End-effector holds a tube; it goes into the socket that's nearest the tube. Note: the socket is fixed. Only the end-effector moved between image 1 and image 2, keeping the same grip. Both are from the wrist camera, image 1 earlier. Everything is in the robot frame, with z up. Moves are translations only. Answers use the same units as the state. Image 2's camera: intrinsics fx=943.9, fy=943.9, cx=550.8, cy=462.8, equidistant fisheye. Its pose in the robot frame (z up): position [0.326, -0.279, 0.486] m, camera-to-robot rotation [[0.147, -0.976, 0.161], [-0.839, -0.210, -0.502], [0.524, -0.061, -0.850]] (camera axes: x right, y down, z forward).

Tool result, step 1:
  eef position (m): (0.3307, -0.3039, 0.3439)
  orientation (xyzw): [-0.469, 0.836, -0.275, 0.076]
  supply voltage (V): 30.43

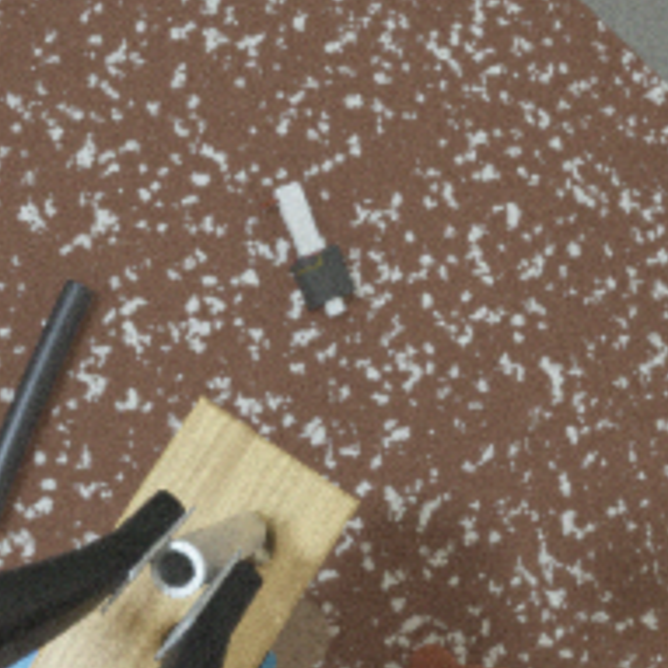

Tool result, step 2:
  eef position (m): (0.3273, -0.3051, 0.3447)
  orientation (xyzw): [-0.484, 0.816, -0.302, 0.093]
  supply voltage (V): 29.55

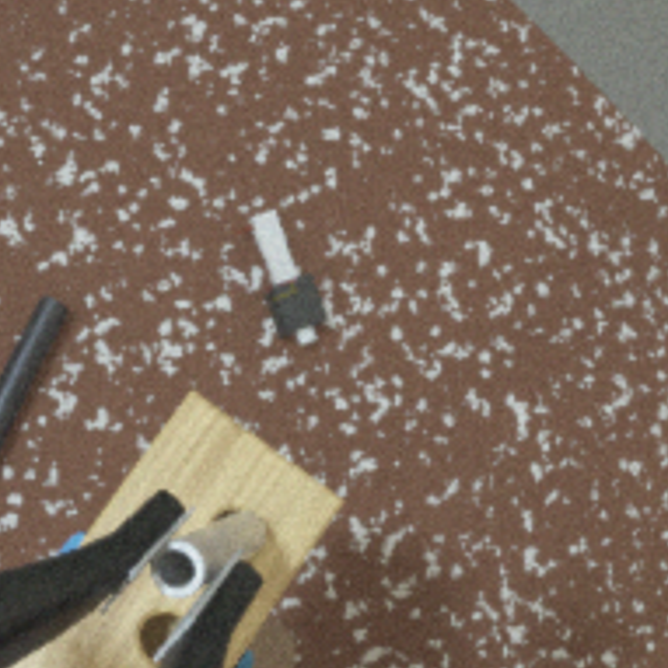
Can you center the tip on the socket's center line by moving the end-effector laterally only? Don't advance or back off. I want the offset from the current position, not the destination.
(-0.0004, 0.0017, -0.0003)
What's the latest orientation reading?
[-0.484, 0.816, -0.302, 0.093]
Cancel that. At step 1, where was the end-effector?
(0.3307, -0.3039, 0.3439)
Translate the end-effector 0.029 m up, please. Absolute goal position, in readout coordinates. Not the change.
(0.3273, -0.3051, 0.3737)
